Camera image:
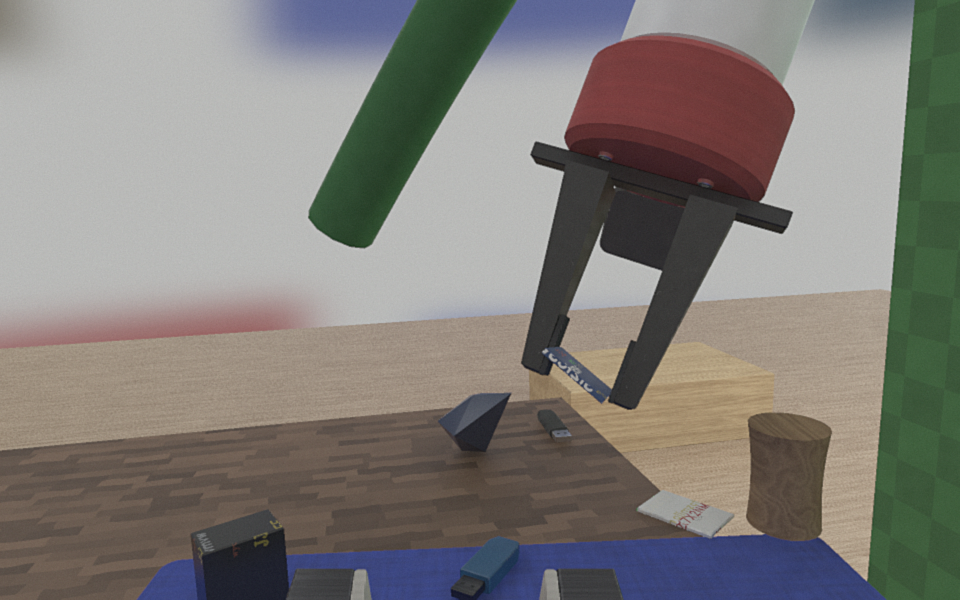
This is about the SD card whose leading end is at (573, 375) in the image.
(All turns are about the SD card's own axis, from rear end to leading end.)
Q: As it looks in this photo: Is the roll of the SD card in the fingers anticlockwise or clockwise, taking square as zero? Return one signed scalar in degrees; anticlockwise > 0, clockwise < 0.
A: -19.3
